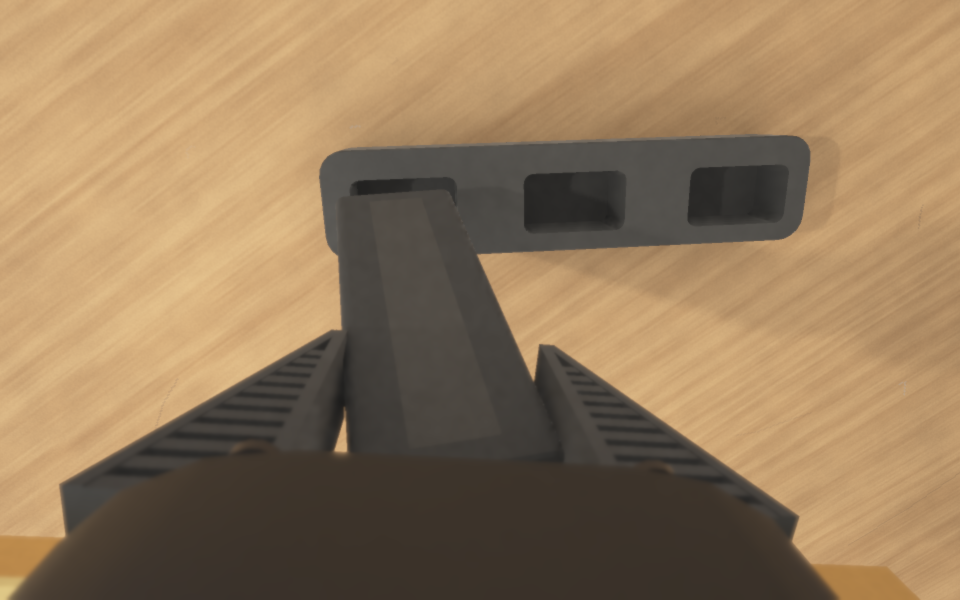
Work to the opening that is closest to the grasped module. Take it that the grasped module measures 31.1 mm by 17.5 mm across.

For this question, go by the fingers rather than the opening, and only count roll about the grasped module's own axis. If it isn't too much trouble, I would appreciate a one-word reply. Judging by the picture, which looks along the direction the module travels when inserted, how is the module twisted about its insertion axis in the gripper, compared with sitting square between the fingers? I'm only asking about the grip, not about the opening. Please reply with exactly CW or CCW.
CCW
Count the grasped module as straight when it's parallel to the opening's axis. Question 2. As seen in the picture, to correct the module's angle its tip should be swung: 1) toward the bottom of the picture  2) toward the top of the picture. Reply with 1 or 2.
1
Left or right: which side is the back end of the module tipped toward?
Right
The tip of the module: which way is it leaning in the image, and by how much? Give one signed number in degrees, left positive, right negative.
8°
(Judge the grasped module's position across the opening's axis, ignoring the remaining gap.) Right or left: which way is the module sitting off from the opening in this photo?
left
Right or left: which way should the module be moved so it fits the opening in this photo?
right
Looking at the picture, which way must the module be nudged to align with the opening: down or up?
Up
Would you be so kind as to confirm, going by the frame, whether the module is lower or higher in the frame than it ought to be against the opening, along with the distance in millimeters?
Lower, 1.1 mm
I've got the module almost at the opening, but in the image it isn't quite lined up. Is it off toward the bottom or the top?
bottom
